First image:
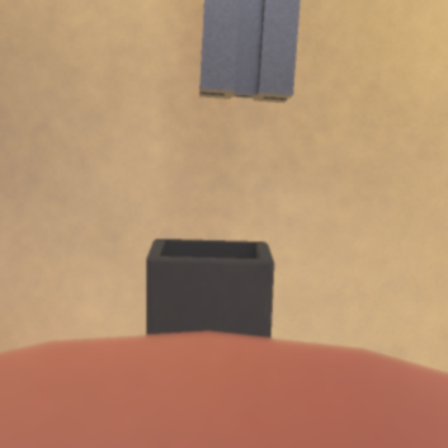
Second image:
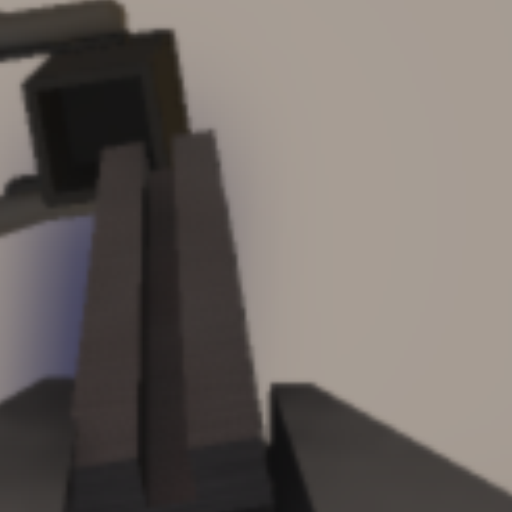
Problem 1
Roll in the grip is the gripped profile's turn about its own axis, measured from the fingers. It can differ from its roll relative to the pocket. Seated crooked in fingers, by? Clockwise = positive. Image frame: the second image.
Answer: -12°

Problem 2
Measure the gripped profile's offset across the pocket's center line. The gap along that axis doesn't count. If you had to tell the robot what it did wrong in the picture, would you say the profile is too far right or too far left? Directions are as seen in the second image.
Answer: I'd say it's too far right.

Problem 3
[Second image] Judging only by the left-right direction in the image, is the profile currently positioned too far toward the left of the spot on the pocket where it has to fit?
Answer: No

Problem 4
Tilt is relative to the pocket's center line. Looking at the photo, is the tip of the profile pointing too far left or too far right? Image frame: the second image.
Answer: It's pointing too far left.

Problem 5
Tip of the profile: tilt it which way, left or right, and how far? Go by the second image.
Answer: 6° to the right

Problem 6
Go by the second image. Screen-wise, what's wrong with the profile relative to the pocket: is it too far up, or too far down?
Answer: It's too far down on the screen.

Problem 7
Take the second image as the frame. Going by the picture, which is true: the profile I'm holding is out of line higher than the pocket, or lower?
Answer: lower

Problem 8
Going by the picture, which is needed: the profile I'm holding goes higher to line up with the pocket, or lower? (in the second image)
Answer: higher
